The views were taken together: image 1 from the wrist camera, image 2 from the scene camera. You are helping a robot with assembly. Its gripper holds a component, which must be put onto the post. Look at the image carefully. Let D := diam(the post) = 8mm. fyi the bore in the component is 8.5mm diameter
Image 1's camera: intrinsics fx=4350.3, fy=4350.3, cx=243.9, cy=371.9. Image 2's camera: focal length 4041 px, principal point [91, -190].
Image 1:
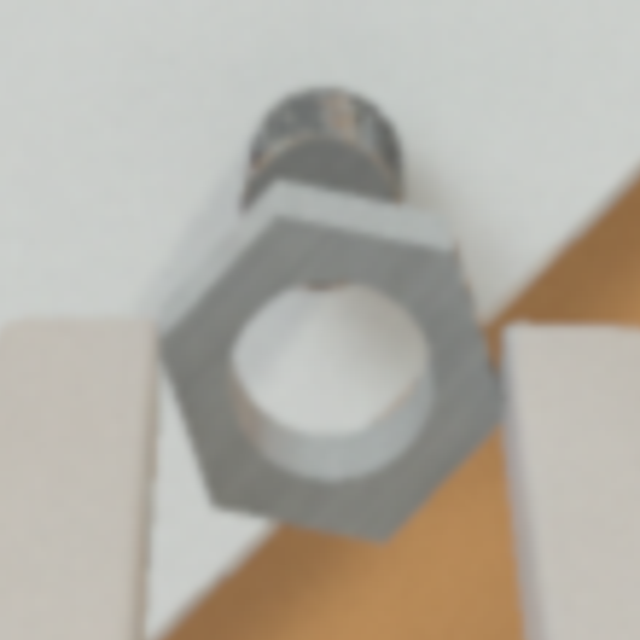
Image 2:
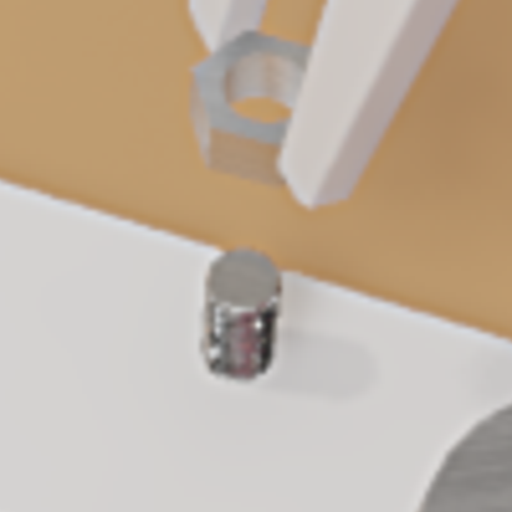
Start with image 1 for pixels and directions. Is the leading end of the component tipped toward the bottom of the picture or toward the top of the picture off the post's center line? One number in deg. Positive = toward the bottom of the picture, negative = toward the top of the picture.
-2
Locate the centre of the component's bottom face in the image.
[329, 339]
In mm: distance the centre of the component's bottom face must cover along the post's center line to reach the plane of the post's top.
24.7 mm
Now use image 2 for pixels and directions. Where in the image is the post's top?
[243, 278]
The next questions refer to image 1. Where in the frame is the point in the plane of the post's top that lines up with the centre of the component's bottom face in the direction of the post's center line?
[339, 228]
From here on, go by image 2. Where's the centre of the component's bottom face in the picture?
[260, 130]
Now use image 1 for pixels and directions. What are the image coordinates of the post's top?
[321, 212]
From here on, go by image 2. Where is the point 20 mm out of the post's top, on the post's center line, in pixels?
[254, 167]
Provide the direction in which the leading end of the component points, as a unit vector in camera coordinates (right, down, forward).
[-0.04, 0.67, 0.74]
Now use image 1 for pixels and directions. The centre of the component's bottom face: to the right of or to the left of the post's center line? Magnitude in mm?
0.9 mm right
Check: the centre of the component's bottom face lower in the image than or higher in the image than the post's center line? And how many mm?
0.8 mm lower
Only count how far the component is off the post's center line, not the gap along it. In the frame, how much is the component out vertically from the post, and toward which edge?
0.8 mm, toward the bottom edge
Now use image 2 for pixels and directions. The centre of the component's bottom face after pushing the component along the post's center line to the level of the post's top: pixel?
[247, 269]
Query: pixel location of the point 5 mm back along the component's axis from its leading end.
[264, 99]
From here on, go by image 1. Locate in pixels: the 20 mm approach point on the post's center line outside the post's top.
[311, 298]
